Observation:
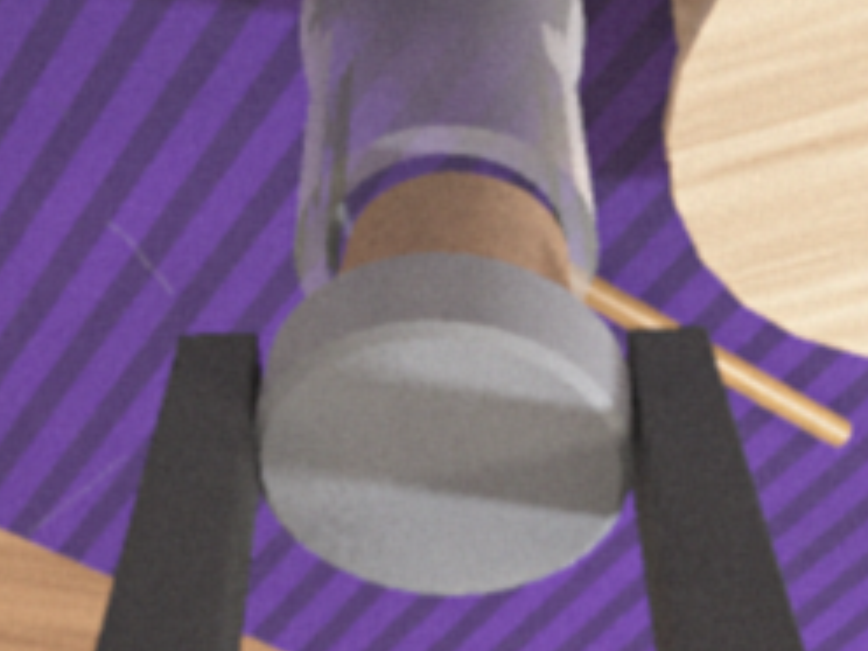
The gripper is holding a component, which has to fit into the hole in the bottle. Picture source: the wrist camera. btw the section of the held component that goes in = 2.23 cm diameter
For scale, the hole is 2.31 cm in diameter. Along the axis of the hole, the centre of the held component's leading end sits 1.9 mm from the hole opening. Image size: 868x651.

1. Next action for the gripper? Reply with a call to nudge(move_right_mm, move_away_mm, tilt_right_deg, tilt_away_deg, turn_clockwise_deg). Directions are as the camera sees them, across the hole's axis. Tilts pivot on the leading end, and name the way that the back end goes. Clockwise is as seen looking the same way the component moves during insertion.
nudge(-1.1, 0.3, 4, -2, 0)
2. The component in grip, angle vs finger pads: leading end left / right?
right
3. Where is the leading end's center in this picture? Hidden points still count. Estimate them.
x=457, y=264
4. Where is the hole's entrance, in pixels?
x=445, y=255
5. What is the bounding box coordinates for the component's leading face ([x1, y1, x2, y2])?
[347, 172, 568, 348]
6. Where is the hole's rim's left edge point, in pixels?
x=325, y=258
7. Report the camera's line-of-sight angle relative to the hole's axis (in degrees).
36
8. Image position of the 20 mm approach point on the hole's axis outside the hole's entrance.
x=448, y=392
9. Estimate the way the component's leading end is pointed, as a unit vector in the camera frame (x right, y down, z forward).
[0.07, -0.64, 0.77]
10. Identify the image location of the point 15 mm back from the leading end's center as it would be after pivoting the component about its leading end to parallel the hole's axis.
x=459, y=366
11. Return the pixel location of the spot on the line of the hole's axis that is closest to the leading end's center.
x=446, y=267
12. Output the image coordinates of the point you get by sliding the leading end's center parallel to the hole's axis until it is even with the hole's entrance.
x=456, y=252
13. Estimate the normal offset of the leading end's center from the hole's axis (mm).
1.1
